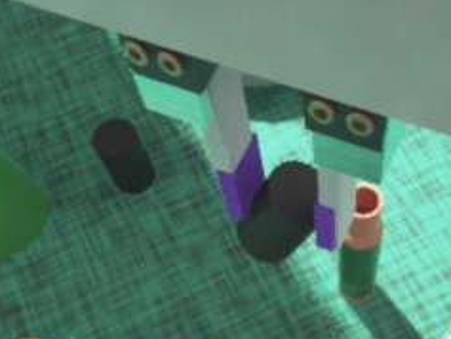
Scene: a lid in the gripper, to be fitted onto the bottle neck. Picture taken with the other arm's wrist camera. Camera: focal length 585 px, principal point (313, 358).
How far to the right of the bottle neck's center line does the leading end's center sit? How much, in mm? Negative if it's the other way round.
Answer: -33
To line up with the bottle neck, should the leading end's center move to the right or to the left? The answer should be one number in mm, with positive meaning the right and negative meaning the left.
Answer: 33
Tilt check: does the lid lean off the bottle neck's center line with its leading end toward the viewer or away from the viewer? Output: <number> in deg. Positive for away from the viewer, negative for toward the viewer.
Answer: 5
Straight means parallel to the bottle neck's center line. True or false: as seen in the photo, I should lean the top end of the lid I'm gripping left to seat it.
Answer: True
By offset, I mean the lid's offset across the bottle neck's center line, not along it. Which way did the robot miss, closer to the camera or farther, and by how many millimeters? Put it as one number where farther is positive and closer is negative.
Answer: -14 mm
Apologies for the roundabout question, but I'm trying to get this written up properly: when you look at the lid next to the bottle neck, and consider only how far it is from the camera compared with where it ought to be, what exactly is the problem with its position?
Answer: It's too close to the camera
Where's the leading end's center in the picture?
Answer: (266, 234)
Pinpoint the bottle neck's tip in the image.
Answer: (363, 200)
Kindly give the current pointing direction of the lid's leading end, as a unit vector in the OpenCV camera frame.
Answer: [-0.43, 0.24, 0.87]
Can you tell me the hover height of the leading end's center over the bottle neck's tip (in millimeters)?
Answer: 5
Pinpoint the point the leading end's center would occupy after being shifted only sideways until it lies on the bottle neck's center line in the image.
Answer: (364, 191)
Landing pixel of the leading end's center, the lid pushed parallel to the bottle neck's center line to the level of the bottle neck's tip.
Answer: (267, 242)
